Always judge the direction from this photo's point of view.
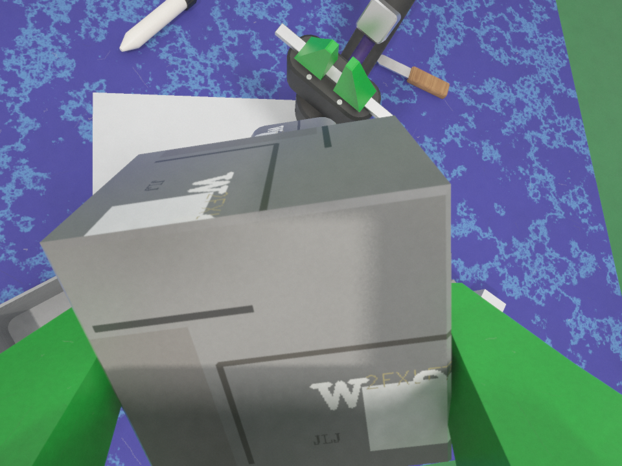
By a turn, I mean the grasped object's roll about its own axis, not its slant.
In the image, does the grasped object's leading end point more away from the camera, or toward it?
away

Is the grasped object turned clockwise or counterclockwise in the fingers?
counterclockwise

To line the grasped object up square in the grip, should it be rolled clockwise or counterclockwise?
clockwise
